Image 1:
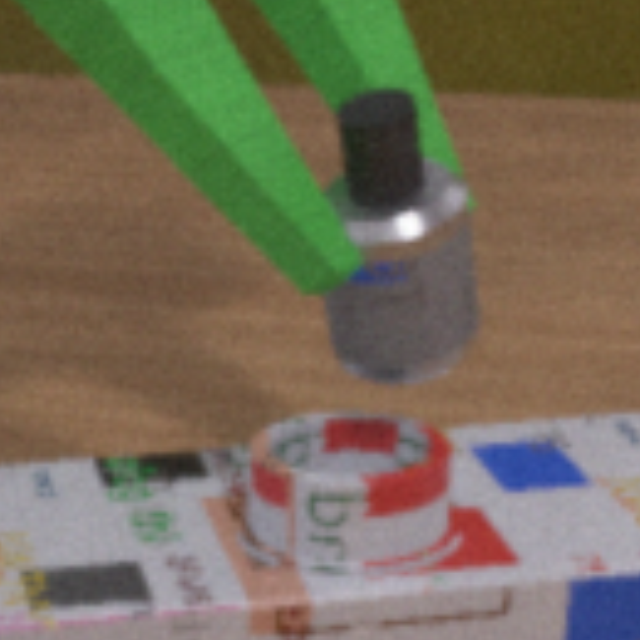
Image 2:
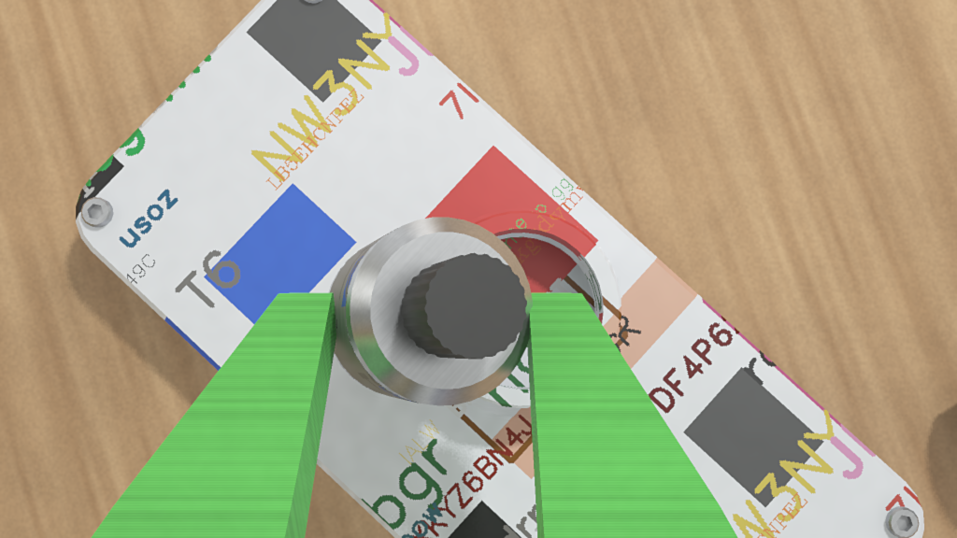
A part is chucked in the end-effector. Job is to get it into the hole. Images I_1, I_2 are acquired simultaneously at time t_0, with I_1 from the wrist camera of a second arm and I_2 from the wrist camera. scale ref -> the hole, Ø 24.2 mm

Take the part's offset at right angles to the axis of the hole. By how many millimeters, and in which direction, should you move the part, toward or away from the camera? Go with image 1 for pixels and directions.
15.6 mm toward the camera

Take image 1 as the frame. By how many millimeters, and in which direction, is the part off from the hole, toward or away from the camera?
15.6 mm away from the camera

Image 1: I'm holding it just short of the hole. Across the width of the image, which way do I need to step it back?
To the left.

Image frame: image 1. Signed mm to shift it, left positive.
8.0 mm

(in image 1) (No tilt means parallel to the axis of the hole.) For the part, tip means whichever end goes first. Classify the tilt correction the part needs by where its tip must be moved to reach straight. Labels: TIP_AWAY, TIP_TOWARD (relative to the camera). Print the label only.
TIP_TOWARD

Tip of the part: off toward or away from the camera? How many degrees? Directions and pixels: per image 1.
Away, 14°

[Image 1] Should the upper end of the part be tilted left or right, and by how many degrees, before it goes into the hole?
Right, 9 degrees

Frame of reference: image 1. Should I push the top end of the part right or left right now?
Right
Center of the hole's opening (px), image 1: (350, 445)
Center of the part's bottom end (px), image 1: (407, 350)
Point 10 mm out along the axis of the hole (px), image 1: (352, 378)
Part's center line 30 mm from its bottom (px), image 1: (383, 162)
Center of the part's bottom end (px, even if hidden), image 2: (401, 316)
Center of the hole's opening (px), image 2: (522, 308)
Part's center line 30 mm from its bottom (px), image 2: (456, 308)
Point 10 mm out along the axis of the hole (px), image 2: (525, 305)
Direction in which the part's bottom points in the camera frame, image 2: [-0.28, 0.08, 0.96]
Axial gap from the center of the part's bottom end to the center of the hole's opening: 9.1 mm
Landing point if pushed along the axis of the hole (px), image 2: (406, 319)
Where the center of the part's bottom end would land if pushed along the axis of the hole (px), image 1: (405, 409)
